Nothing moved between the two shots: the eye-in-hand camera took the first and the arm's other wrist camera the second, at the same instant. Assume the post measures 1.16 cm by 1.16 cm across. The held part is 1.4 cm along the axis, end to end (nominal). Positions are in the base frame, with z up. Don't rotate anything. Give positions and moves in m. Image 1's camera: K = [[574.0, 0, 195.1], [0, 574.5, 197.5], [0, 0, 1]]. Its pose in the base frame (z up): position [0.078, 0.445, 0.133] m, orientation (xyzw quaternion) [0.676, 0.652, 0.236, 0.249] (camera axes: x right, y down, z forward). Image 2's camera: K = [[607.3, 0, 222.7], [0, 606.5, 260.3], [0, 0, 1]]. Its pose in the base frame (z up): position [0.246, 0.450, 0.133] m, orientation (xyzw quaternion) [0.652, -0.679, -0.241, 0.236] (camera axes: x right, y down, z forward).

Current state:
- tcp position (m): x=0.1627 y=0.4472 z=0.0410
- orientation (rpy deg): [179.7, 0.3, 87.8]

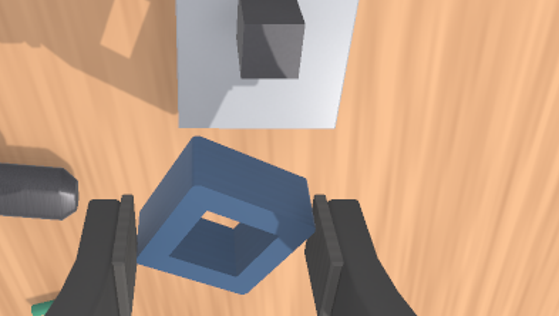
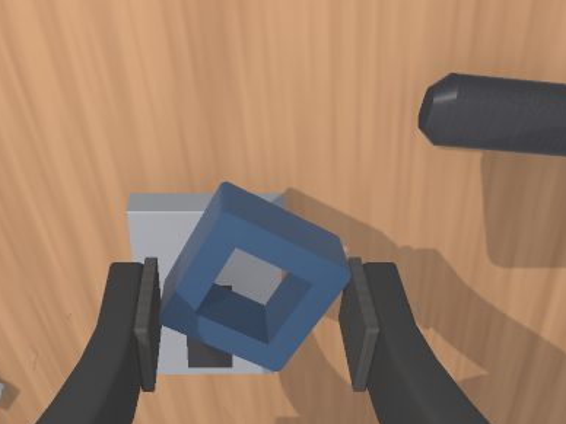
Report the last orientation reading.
[179.7, 0.3, 87.8]
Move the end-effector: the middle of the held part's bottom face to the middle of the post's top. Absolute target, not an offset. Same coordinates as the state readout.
x=0.1296 y=0.4577 z=0.0371
